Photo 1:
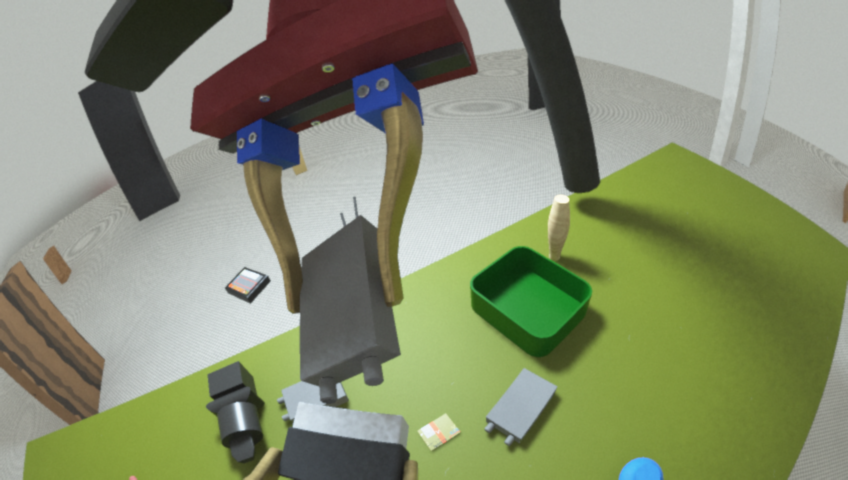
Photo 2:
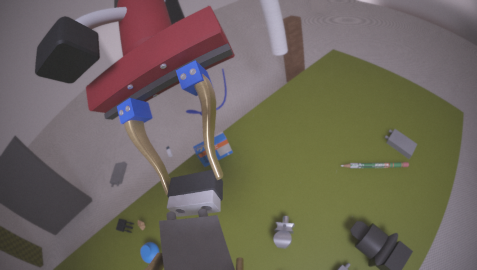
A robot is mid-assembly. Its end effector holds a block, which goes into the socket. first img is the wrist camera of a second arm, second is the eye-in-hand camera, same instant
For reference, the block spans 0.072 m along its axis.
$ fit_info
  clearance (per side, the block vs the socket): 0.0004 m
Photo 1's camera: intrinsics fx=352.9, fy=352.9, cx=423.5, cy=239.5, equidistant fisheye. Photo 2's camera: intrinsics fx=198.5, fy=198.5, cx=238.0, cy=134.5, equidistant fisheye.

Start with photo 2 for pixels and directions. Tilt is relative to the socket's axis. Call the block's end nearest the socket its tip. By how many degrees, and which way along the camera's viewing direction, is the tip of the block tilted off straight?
9° away from the camera
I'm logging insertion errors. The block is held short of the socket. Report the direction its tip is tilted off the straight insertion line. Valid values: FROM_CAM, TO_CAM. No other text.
FROM_CAM
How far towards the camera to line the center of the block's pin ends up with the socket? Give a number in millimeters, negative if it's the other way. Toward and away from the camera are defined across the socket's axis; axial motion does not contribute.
-7.1
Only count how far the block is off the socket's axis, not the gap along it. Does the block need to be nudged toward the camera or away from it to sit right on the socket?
Away from it
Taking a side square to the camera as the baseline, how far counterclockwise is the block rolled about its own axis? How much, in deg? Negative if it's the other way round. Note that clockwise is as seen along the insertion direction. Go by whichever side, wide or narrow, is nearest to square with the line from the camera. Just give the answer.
-5
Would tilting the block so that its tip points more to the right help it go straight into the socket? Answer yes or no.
yes
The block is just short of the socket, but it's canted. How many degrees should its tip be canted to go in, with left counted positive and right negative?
-14°
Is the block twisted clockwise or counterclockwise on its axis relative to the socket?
Clockwise
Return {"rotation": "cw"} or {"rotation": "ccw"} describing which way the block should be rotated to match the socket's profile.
{"rotation": "ccw"}
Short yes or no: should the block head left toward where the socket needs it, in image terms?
No
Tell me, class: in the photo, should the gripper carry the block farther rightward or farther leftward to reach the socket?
It should carry it farther rightward.
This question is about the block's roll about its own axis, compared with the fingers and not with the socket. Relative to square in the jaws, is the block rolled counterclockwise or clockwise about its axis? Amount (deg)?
13° clockwise
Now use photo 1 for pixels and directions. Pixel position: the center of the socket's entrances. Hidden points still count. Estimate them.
[354, 415]
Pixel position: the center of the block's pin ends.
[350, 393]
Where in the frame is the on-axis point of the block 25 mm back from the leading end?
[344, 331]
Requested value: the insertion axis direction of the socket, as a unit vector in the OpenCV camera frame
[-0.09, 0.73, -0.68]
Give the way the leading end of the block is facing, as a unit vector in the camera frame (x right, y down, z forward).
[0.20, 0.70, -0.68]
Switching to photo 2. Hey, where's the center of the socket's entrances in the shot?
[193, 210]
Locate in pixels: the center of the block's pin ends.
[186, 212]
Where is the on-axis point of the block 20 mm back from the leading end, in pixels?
[191, 237]
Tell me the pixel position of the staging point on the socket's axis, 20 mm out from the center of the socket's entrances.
[190, 235]
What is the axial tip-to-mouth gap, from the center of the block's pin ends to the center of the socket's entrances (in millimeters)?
5.9
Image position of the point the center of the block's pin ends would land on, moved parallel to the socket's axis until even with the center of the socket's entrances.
[187, 205]
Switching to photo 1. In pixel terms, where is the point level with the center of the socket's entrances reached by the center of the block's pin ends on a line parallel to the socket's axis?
[347, 408]
